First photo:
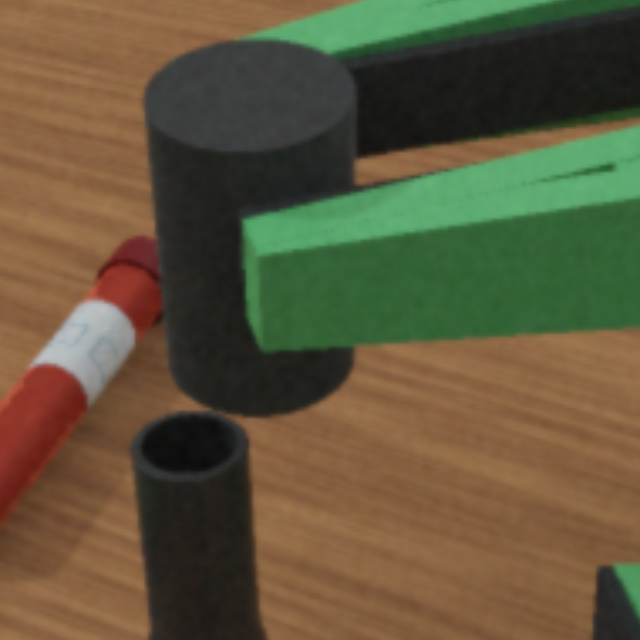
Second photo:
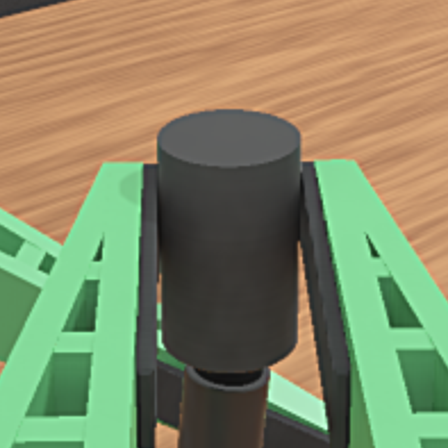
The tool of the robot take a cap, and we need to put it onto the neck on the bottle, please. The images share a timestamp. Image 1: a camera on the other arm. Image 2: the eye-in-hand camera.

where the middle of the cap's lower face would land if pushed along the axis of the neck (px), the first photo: [265, 434]
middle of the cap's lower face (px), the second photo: [229, 338]
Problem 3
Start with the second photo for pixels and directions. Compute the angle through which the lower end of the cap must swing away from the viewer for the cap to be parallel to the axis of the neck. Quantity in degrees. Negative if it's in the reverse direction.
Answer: 0
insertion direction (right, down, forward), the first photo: [0.08, 0.77, 0.63]
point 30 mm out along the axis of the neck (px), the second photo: [253, 132]
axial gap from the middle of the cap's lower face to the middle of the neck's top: 7.7 mm
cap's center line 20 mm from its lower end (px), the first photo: [251, 146]
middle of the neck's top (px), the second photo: [228, 367]
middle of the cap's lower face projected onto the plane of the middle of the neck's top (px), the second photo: [223, 397]
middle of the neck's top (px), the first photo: [189, 443]
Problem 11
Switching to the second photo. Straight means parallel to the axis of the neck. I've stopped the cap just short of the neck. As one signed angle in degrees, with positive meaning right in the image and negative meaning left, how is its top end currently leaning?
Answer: -5°
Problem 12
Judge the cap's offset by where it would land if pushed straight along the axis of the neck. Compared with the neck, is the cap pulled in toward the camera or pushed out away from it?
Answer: Pulled in
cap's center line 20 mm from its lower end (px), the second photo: [229, 175]
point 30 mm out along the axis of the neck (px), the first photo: [159, 114]
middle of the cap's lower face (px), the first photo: [261, 358]
